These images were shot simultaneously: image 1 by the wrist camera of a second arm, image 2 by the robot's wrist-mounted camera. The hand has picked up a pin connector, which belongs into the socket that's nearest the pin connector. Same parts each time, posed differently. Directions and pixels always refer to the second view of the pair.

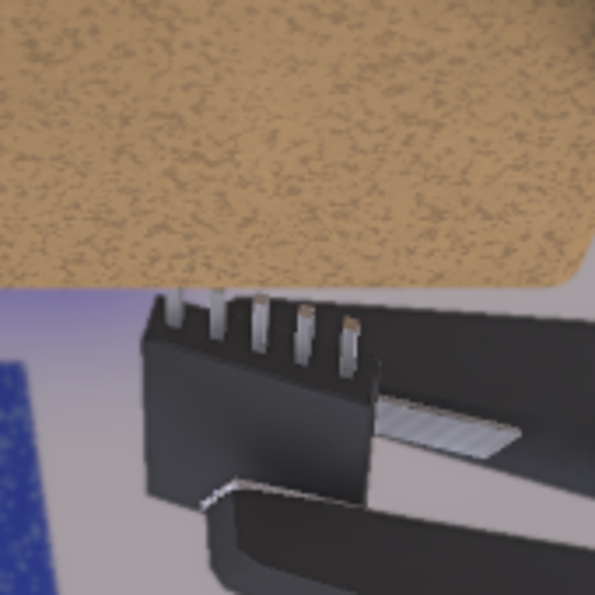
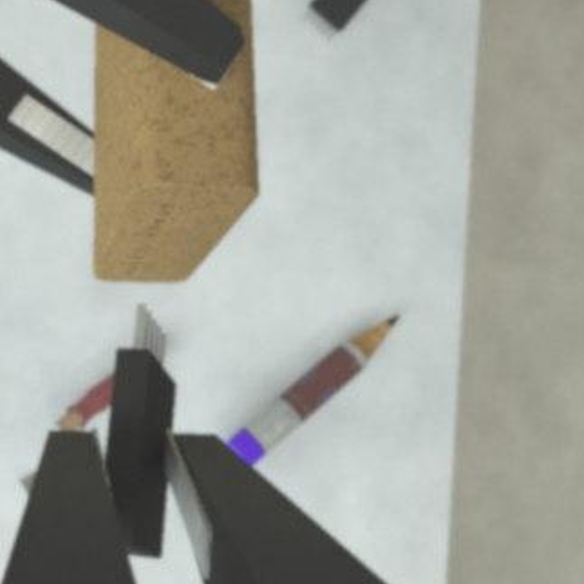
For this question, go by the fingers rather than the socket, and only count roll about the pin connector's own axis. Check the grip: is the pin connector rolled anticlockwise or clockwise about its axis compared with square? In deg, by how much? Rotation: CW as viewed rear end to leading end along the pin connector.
Anticlockwise, 19.8°
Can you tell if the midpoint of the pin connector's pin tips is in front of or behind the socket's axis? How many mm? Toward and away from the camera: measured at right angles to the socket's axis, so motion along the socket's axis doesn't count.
Behind, 6.2 mm

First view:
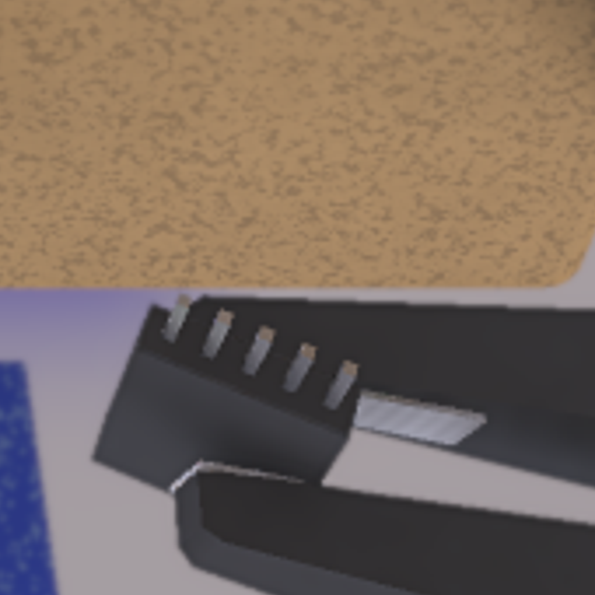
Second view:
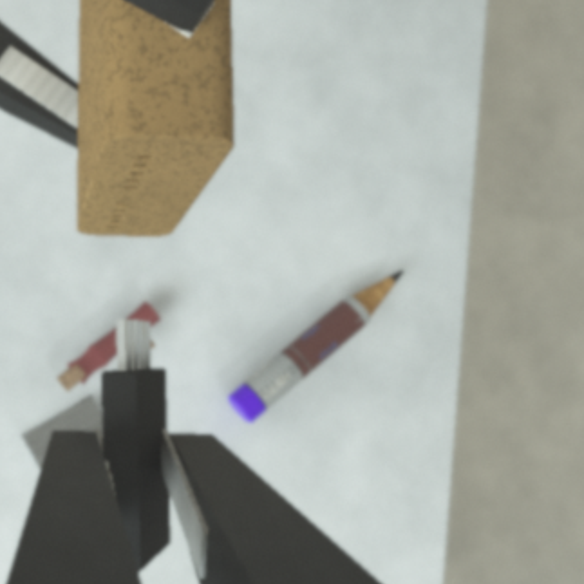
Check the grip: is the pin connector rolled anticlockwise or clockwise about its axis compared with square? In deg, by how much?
Anticlockwise, 20.5°
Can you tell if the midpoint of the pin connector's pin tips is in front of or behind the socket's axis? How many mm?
Behind, 5.2 mm

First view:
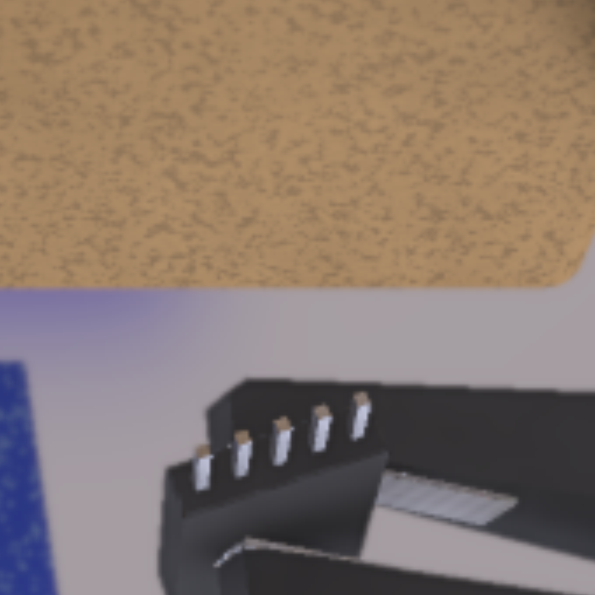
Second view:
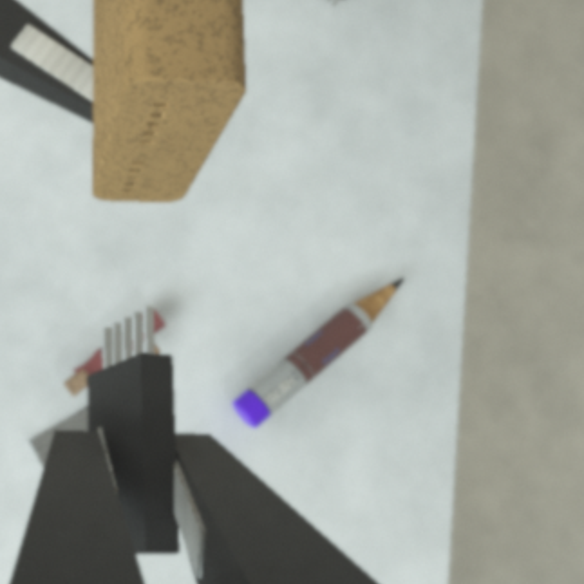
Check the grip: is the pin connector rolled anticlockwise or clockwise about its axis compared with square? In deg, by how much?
Clockwise, 16.8°
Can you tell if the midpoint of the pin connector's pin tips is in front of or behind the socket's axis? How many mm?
Behind, 2.9 mm

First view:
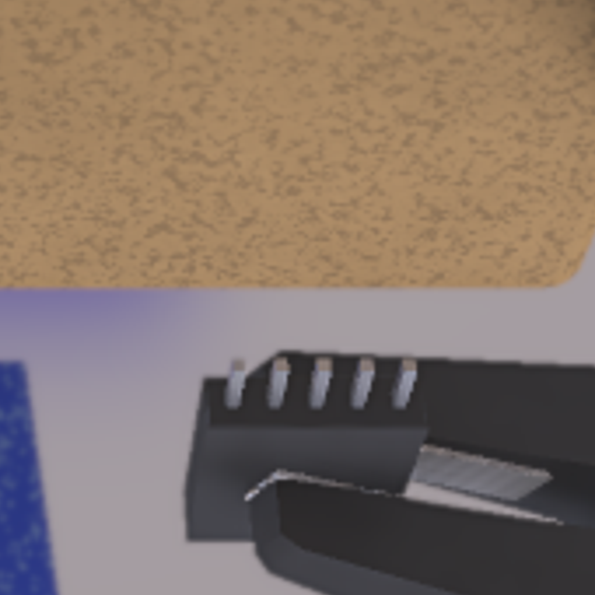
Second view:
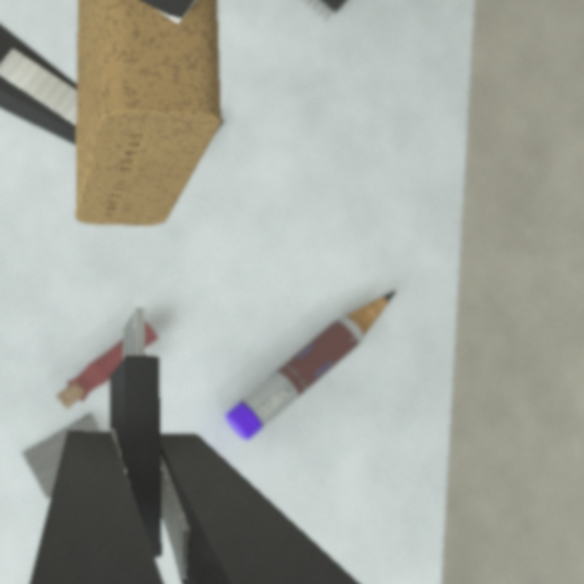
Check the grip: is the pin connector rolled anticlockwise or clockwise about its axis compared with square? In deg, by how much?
0.0°
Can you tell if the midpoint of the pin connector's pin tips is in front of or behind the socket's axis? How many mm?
0.0 mm
